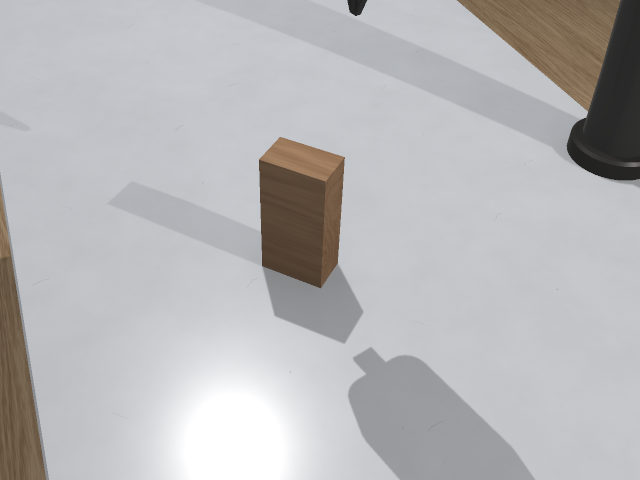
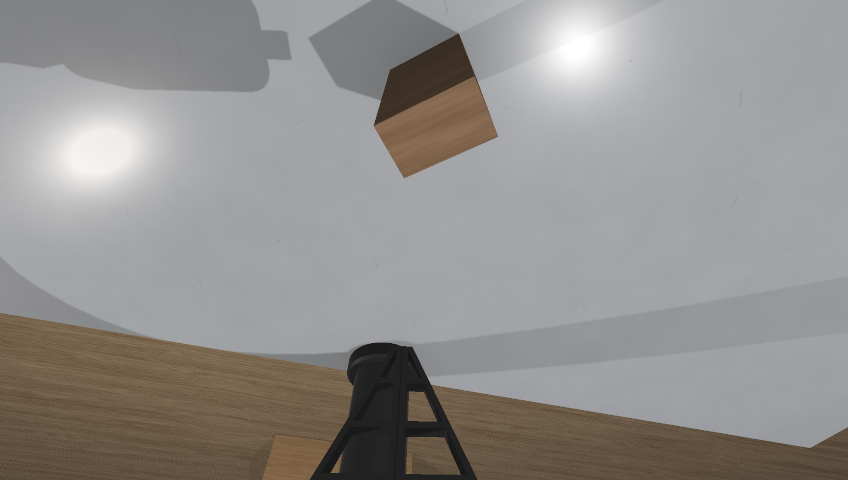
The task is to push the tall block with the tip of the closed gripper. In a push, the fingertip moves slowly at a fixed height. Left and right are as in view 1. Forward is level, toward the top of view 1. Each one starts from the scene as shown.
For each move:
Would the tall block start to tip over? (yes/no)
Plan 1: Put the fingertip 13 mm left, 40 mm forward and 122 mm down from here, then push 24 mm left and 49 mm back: yes
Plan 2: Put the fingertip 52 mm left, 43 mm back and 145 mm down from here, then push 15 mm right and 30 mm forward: yes
